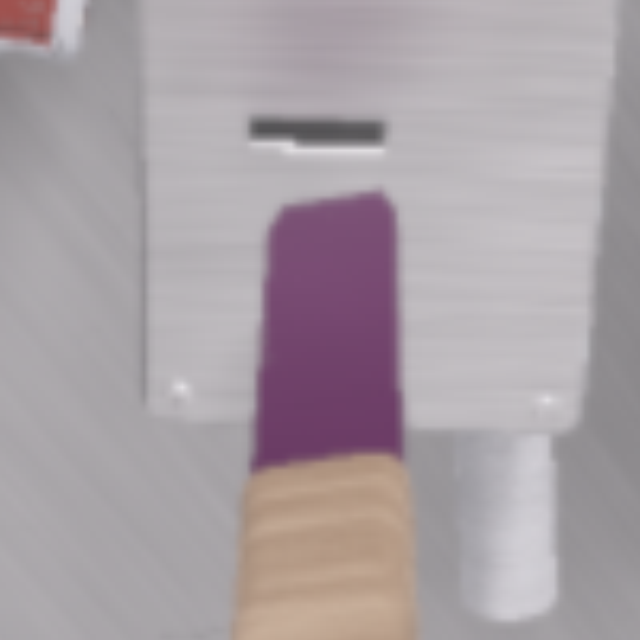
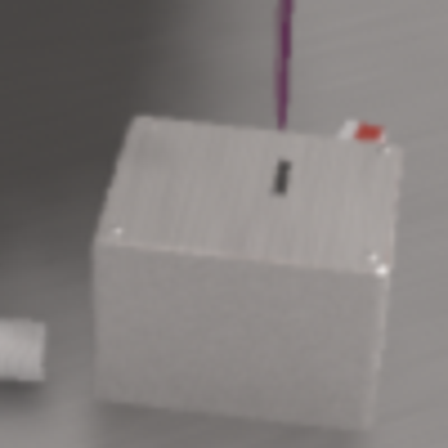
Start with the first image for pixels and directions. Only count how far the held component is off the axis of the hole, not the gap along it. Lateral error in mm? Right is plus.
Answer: 2 mm
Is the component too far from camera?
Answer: Yes
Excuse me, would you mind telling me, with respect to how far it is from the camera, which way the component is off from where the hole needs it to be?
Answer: Too far from the camera
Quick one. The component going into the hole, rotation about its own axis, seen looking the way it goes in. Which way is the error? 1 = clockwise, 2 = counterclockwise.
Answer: 2
